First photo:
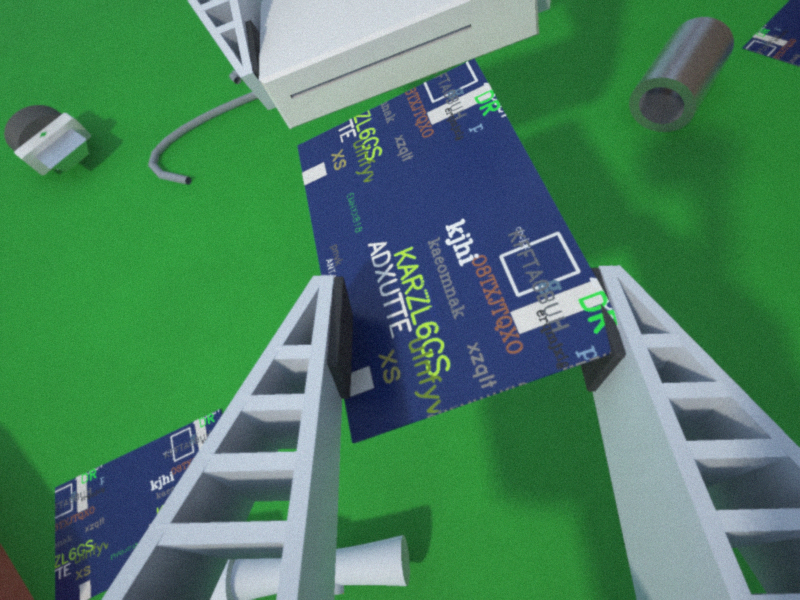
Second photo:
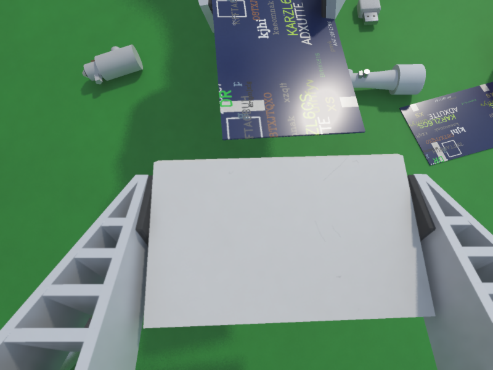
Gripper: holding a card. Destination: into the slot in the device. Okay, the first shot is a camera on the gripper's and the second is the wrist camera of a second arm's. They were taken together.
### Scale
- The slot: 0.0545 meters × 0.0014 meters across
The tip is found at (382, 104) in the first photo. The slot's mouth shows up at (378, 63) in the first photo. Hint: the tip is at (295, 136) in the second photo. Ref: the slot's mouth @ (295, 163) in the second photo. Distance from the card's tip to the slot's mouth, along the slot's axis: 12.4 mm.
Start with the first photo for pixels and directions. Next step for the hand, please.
Swing the card's rear end 4.1° left and 3.3° towards the camera, pivoting on its tip. Roll it 3.8° clockwise, as seen from its rear end. Move the card 0.0013 m right and 0.0046 m towards the camera. Then guide it straight in.

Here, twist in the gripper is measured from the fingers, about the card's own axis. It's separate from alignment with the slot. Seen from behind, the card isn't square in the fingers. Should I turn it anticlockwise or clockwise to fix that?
clockwise
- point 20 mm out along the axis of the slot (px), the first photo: (388, 105)
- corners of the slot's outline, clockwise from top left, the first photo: (292, 94), (467, 25), (468, 30), (295, 98)
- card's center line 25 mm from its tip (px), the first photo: (404, 166)
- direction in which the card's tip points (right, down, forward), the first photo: [-0.24, -0.83, 0.50]
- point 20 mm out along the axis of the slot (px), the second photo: (290, 111)
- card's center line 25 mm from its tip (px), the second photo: (285, 81)
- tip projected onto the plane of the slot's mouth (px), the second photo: (298, 167)
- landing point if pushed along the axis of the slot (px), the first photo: (377, 79)

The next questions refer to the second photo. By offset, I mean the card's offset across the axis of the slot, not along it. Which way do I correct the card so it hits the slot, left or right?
left
